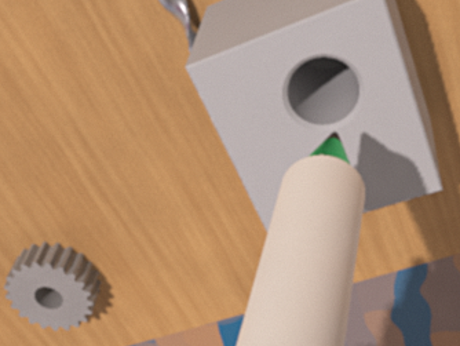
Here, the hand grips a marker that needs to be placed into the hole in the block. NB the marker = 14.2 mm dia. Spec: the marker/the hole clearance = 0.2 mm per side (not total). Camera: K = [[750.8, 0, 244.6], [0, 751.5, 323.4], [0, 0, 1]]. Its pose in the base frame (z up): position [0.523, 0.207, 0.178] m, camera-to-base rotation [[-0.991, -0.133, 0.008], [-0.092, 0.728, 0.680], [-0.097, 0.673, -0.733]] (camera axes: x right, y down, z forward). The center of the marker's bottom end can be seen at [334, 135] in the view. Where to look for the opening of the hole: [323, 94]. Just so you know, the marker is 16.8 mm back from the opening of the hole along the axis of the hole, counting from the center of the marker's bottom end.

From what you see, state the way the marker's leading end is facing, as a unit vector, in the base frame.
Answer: [-0.09, -0.06, -0.99]

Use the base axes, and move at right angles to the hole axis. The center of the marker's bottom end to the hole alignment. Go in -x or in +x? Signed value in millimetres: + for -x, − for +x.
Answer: -2.5

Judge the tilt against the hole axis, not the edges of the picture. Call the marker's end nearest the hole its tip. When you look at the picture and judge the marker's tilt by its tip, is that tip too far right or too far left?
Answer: The tip is too far right.

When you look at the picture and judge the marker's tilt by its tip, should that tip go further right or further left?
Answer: The tip should go further left.

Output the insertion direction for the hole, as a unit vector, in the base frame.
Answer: [0.00, 0.00, -1.00]

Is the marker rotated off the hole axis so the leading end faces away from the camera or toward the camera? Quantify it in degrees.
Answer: toward, 2°

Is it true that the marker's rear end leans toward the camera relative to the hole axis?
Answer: no

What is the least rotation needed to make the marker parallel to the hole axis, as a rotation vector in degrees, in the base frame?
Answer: [3, -5, 0]
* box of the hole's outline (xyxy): [286, 58, 359, 127]
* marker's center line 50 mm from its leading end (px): [295, 322]
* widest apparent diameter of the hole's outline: 73 px
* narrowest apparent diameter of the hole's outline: 68 px
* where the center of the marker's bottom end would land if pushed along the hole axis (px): [335, 94]
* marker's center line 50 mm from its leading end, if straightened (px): [331, 313]
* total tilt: 6°
